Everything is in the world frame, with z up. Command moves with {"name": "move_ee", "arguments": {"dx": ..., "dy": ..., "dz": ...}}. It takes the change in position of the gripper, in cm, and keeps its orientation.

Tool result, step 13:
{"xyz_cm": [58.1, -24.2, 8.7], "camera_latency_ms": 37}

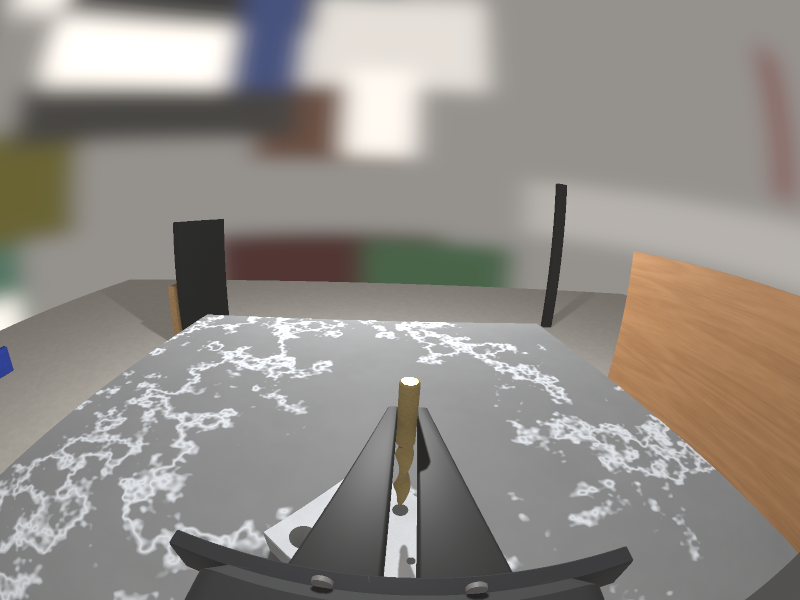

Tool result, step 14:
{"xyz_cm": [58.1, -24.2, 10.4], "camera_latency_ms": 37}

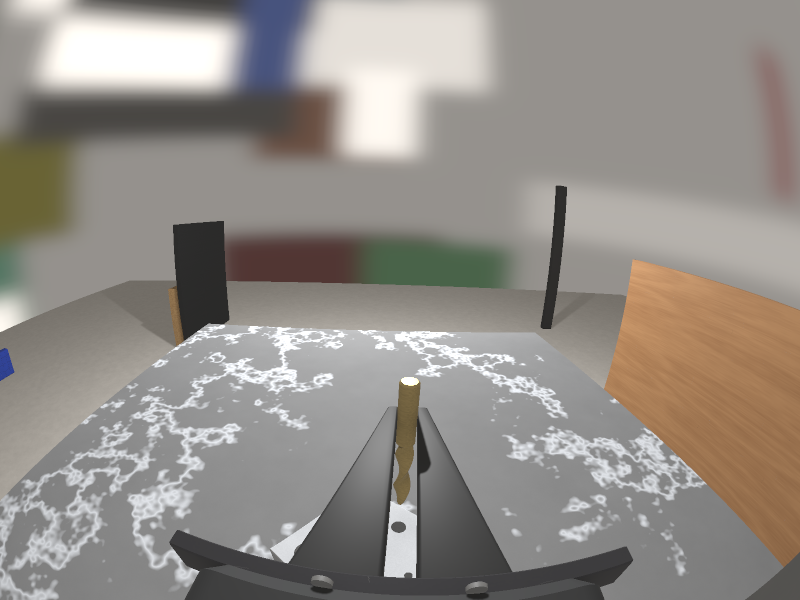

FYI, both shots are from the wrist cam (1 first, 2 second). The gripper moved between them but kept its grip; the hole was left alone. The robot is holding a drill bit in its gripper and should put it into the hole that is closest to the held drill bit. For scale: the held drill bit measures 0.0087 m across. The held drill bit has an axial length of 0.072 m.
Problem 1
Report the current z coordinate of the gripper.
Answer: 10.4

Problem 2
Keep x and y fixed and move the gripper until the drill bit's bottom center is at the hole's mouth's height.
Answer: {"name": "move_ee", "arguments": {"dx": 0.0, "dy": 0.0, "dz": -3.2}}

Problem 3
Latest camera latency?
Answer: 37 ms
